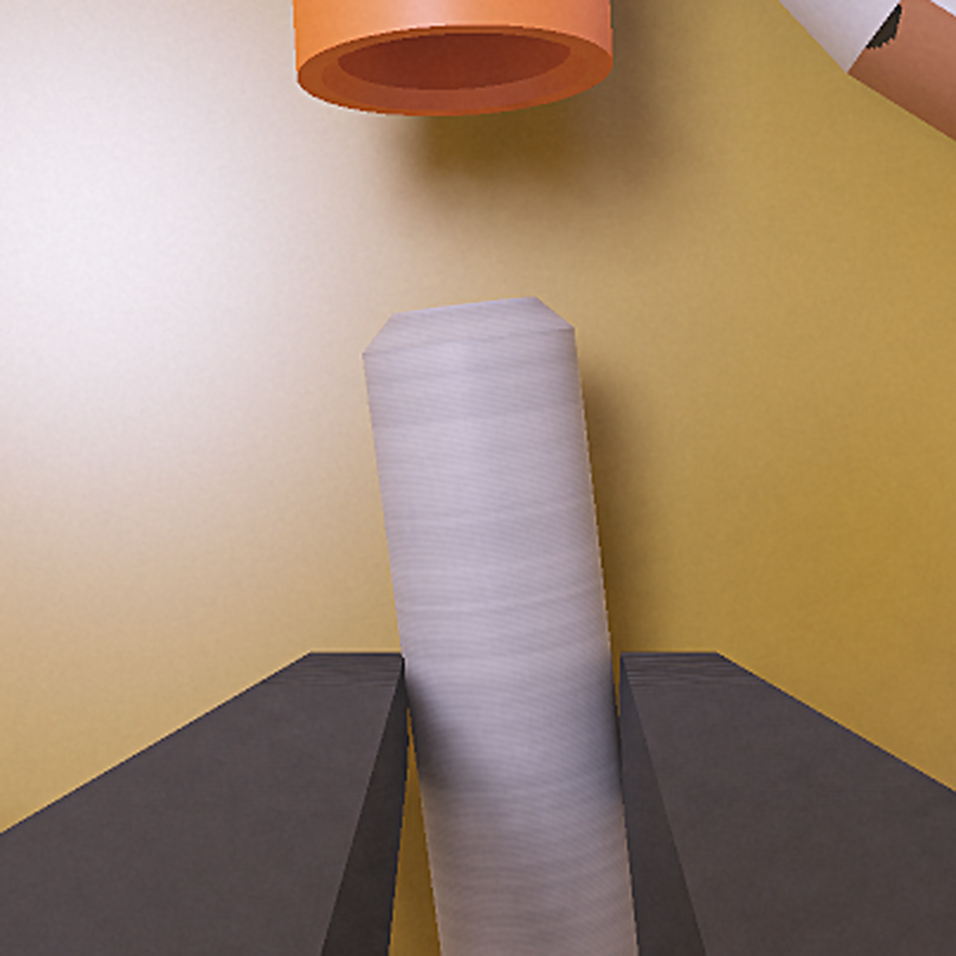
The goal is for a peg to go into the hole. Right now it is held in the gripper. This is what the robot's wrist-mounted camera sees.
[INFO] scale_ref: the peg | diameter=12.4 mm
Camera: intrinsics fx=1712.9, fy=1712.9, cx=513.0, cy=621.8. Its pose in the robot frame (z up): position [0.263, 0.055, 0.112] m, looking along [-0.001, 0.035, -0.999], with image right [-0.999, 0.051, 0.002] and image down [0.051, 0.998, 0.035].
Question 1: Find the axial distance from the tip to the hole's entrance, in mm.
12 mm
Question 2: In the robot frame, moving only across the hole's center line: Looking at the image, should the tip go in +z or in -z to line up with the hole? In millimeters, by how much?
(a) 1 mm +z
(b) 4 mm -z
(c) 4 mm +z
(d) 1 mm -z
c
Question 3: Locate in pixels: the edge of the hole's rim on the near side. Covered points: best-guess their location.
[453, 38]
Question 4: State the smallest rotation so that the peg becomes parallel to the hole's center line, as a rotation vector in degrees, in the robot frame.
[7, 0, -4]
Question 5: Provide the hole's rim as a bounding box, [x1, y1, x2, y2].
[338, 38, 570, 105]
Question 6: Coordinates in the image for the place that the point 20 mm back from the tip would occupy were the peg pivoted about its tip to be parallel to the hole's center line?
[481, 652]
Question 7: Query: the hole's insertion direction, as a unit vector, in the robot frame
[0.00, -1.00, 0.00]
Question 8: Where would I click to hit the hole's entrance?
[455, 74]
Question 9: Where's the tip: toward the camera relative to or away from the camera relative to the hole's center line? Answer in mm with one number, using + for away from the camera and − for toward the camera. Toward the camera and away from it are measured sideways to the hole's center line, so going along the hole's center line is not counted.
4
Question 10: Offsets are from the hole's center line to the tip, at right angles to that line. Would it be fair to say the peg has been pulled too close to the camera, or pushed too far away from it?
pushed
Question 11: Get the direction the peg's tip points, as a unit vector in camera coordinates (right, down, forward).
[-0.12, -0.98, -0.16]
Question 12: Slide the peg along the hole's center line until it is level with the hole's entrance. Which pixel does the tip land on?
[453, 94]
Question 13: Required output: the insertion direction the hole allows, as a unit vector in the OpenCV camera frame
[-0.05, -1.00, -0.04]
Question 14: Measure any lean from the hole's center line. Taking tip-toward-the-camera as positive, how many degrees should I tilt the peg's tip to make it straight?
-7 degrees
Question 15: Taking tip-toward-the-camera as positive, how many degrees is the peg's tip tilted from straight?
7 degrees
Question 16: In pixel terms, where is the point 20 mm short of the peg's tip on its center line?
[505, 645]
